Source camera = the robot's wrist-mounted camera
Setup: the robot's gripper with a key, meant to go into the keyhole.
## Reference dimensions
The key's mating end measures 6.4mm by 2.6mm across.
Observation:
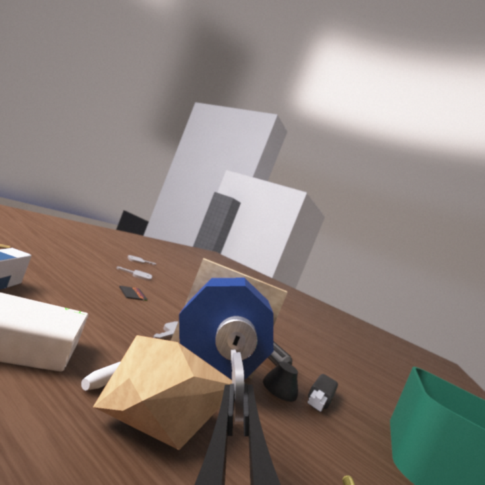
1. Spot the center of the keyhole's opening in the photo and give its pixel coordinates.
(236, 340)

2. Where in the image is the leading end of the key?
(233, 351)

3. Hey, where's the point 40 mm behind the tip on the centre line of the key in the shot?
(238, 390)

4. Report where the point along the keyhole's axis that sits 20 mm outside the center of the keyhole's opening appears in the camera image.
(235, 353)

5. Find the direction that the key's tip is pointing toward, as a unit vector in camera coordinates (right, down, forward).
[-0.09, -0.06, 0.99]

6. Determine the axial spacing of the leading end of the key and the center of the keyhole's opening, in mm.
21.2 mm

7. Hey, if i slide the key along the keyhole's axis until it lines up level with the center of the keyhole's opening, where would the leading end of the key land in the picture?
(233, 337)

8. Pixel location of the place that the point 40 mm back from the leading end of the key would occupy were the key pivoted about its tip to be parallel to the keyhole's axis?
(230, 388)

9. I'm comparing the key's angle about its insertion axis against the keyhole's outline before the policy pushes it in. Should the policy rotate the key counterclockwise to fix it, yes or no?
No.

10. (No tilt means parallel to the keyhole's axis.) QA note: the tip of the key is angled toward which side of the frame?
Left

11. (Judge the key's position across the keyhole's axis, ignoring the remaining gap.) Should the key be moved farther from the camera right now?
Yes

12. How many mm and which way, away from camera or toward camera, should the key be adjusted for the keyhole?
1.8 mm away from the camera.

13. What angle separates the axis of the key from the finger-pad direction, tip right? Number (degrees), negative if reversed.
-4.9
